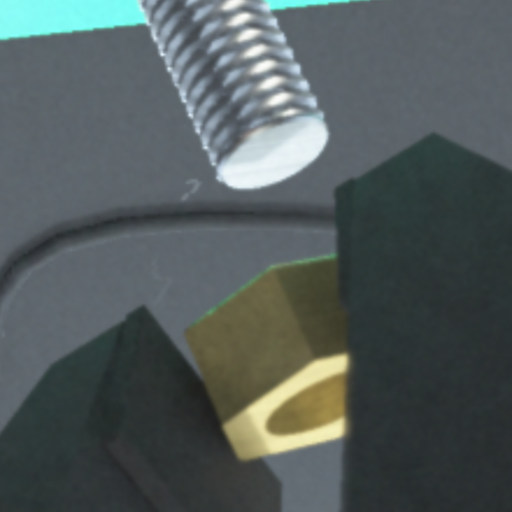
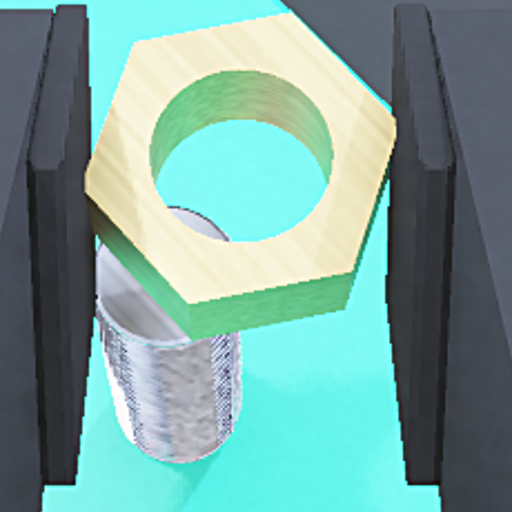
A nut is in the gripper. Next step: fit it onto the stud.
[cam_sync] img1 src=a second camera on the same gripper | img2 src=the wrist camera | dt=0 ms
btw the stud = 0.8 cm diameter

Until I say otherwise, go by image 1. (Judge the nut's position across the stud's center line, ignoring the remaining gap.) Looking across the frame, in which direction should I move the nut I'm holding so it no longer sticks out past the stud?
To the right.
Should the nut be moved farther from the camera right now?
No
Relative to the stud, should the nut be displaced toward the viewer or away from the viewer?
Toward the viewer
